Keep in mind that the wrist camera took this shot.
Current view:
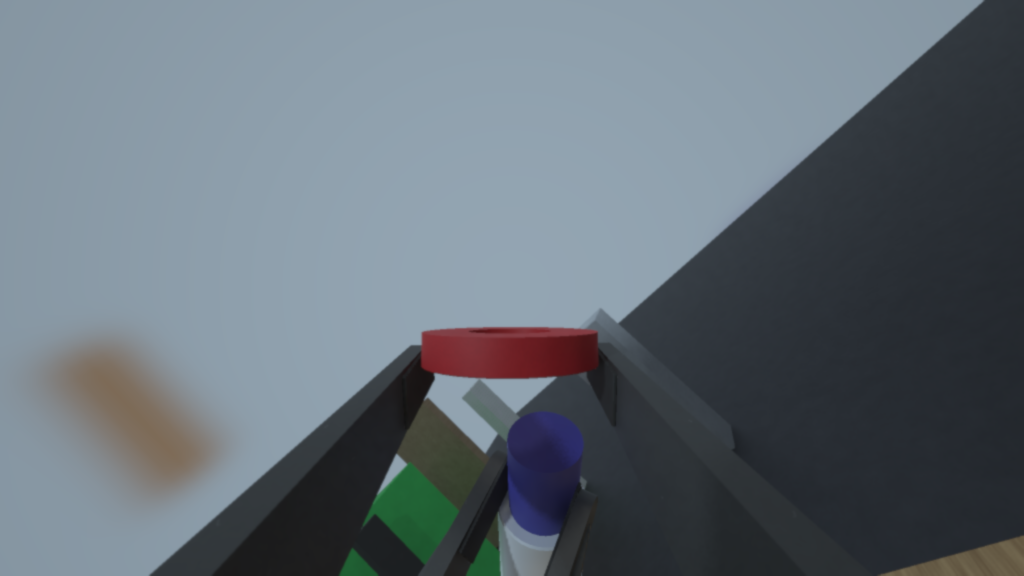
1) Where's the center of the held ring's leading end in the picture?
[509, 363]
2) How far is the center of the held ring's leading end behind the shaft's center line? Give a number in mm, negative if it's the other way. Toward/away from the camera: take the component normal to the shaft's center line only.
+6.1
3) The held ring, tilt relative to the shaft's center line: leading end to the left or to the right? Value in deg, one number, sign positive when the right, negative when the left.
+1
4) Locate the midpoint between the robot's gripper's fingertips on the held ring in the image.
[510, 358]
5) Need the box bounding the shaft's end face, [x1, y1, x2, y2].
[507, 411, 583, 472]
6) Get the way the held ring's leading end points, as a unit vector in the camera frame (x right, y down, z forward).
[0.00, 1.00, -0.06]
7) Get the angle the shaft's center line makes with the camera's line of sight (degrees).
42°
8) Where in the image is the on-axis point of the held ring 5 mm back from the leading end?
[509, 346]
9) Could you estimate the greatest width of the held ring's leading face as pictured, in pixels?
176 px
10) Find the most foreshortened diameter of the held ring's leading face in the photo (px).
26 px
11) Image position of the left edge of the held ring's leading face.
[424, 362]
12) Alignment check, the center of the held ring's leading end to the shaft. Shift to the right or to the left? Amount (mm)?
Right, 10.7 mm
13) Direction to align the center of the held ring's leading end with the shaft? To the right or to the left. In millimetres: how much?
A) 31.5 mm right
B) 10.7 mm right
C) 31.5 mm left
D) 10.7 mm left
B
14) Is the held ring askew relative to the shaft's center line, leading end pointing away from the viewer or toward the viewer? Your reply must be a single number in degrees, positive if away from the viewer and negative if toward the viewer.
-29
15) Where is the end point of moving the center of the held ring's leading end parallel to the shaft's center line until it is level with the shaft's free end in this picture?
[511, 423]
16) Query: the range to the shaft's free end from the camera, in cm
12.4 cm
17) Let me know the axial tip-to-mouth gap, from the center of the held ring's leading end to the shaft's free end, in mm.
24.2 mm
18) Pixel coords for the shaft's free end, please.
[544, 439]
